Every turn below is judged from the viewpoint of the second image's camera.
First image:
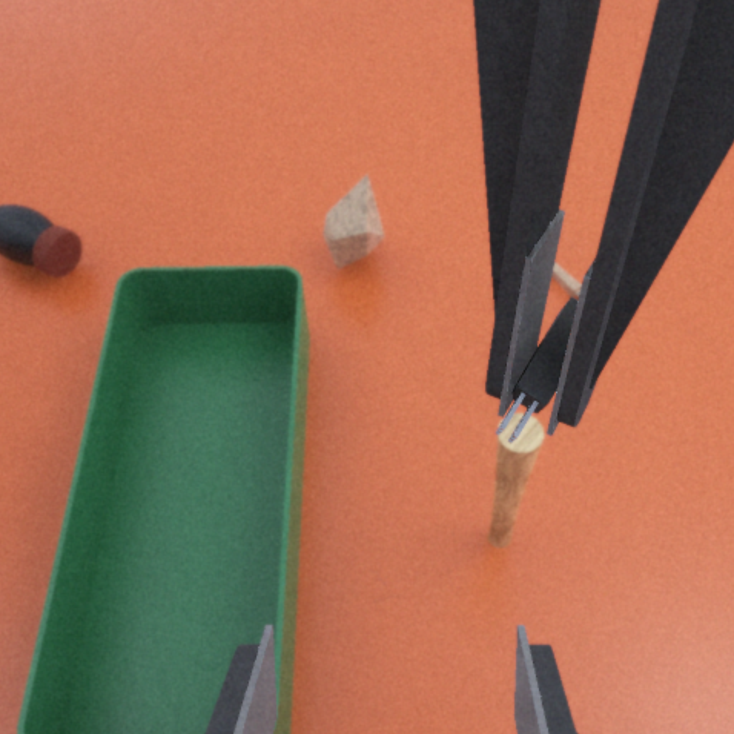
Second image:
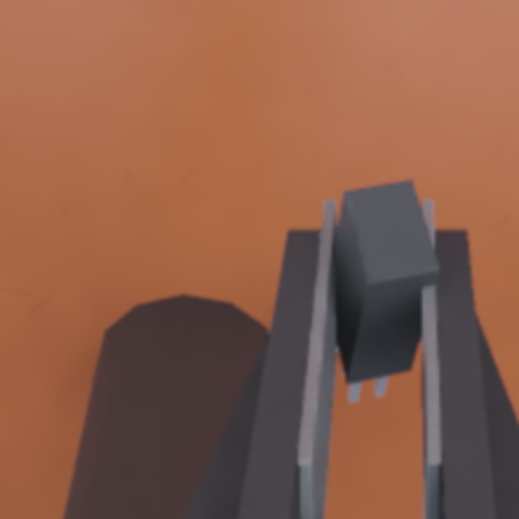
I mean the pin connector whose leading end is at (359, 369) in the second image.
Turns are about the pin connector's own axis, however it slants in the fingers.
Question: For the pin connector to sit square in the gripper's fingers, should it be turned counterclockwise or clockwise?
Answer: Clockwise
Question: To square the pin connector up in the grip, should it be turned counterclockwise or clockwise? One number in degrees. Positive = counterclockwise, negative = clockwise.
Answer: -15
